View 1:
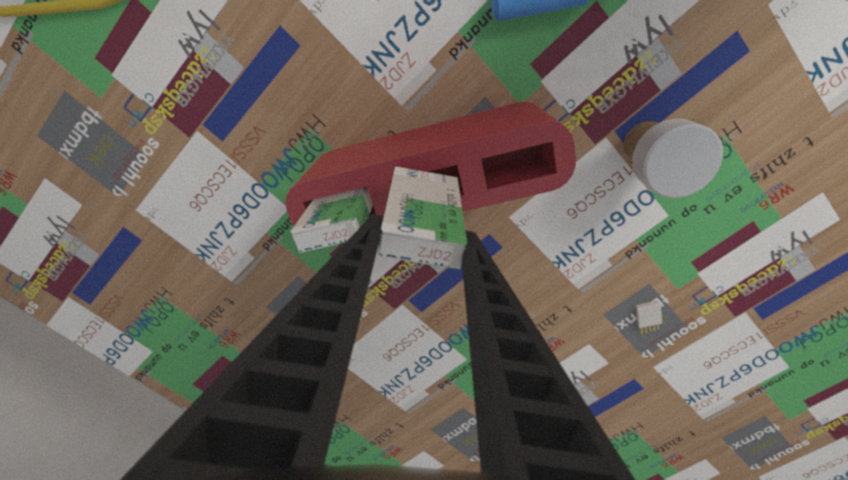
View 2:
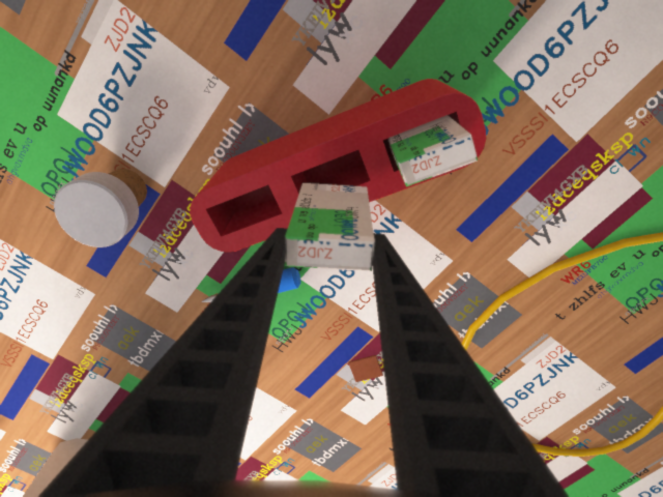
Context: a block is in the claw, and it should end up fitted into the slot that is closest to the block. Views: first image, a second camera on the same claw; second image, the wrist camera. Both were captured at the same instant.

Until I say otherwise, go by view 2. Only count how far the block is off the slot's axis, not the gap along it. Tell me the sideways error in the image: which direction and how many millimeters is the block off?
Right, 2 mm
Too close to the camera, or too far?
Too far.
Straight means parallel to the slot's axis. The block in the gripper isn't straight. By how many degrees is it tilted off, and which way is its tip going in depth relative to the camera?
2°, tip away from the camera
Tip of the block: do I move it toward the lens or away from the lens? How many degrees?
Toward the lens, 2°
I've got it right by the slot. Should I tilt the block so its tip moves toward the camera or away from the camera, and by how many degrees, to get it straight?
Tip toward the camera, 2°
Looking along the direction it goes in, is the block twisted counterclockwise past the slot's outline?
No.
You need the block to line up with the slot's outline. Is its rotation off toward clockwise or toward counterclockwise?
It's off toward clockwise.
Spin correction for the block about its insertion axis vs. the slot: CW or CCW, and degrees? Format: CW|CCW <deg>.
CCW 25
